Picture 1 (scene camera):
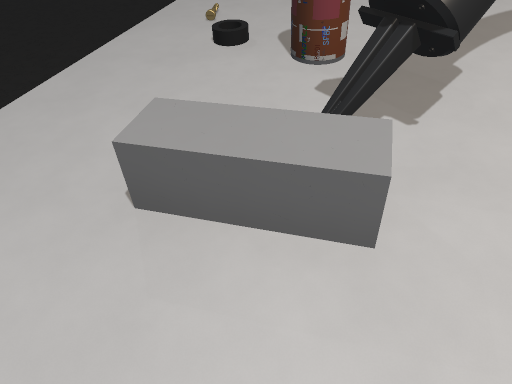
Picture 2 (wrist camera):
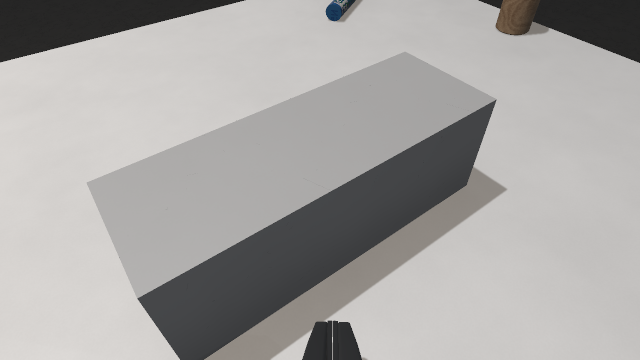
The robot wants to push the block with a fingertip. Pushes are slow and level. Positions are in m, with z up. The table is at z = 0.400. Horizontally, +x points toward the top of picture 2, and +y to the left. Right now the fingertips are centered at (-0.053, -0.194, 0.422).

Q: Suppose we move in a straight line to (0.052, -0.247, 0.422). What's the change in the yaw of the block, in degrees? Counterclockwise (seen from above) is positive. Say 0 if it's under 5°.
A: 14

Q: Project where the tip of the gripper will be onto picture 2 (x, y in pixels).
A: (425, 141)

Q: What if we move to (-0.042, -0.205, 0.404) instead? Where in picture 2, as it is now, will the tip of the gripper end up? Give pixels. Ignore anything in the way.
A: (360, 322)
